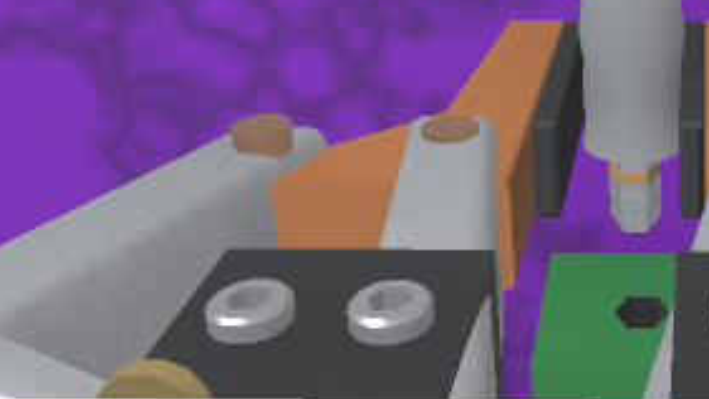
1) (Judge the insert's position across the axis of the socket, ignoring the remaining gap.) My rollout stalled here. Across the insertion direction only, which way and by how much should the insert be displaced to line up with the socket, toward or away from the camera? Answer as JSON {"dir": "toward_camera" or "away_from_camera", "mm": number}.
{"dir": "away_from_camera", "mm": 3}

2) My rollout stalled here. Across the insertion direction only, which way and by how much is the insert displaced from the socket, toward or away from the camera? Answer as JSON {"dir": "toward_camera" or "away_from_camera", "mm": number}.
{"dir": "toward_camera", "mm": 3}
